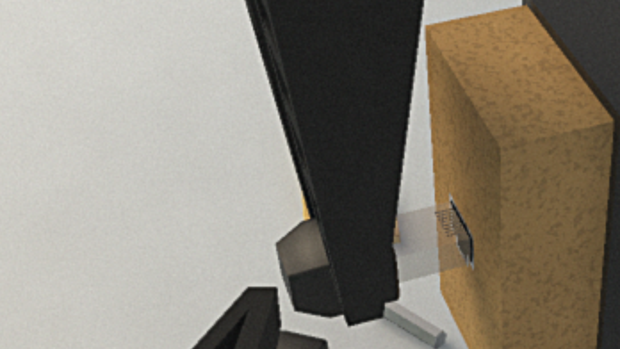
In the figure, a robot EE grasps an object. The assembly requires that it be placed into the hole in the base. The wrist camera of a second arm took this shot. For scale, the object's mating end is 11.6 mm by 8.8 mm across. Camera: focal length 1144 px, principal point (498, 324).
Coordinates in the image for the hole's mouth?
(461, 231)
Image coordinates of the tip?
(461, 232)
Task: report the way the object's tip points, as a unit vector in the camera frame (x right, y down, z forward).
[0.94, -0.26, 0.24]
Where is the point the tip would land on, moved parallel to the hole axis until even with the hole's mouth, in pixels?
(461, 232)
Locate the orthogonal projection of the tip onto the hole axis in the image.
(461, 231)
